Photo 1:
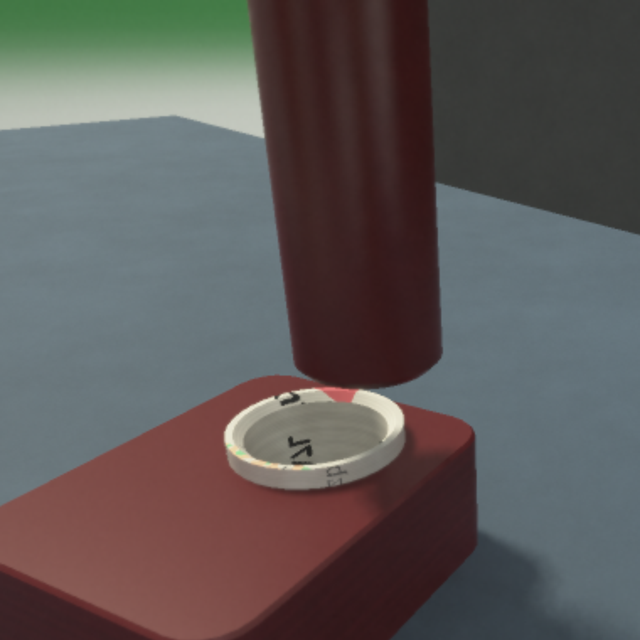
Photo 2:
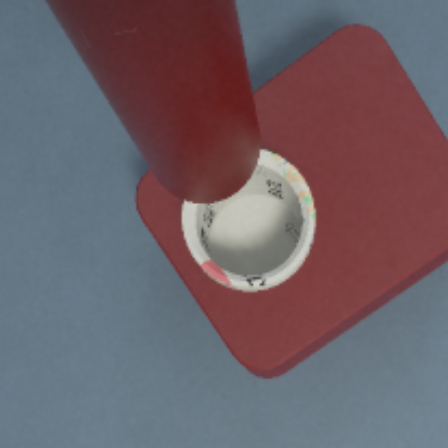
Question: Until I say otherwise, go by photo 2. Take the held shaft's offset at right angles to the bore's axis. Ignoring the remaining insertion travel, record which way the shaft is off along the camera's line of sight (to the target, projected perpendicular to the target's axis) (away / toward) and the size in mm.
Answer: Away, 15 mm

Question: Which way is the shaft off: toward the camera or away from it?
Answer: Away from the camera, 15 mm.

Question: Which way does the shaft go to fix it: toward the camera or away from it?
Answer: Toward the camera, 15 mm.

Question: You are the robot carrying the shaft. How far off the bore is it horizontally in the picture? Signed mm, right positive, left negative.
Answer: -5 mm

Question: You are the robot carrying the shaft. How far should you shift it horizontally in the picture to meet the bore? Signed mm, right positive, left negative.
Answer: +5 mm
